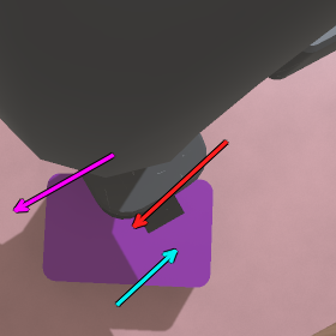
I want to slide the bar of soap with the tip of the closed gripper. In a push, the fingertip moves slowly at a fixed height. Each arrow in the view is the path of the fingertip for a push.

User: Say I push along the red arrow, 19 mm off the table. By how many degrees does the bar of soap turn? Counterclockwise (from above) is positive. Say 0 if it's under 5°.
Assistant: -16
